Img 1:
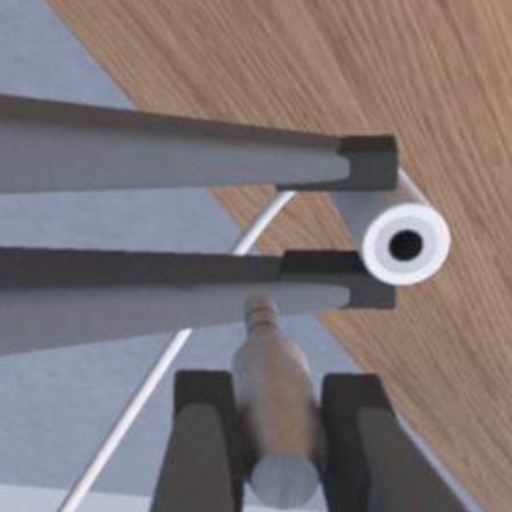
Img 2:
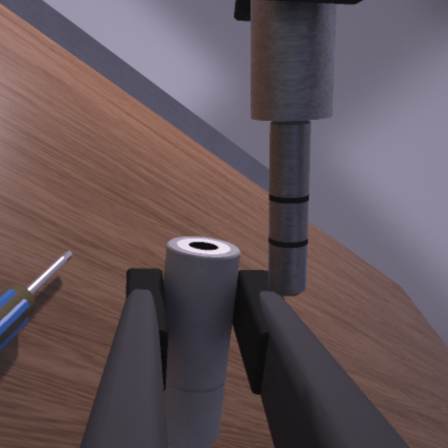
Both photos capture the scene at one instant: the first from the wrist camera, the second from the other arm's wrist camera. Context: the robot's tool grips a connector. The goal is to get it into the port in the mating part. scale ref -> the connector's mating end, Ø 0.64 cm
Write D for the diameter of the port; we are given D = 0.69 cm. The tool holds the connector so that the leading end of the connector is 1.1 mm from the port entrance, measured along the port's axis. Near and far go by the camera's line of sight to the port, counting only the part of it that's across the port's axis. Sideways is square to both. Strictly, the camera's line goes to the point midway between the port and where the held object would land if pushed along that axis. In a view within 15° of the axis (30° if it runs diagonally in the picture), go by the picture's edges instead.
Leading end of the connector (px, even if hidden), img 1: (259, 307)
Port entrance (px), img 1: (405, 245)
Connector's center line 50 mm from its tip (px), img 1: (277, 429)
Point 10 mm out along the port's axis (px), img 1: (419, 266)
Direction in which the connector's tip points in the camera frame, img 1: [0.06, -0.27, 0.96]
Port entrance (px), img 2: (203, 246)
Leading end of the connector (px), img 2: (286, 291)
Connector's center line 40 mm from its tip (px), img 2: (291, 52)
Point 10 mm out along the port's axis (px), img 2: (207, 203)
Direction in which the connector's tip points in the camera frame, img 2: [0.05, 0.97, 0.24]
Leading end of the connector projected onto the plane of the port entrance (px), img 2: (286, 297)
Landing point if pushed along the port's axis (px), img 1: (259, 304)

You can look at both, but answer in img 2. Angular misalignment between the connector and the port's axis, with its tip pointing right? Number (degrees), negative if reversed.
6

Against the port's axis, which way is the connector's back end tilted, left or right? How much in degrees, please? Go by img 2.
Left, 6°

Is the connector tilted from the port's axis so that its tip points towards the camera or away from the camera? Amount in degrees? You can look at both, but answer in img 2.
Away, 4°

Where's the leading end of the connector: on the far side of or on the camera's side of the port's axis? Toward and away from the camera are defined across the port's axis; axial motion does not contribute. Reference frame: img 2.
Camera's side

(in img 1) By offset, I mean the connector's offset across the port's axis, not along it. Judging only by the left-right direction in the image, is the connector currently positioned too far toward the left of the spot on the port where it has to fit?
Yes

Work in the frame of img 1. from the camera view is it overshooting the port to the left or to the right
to the left
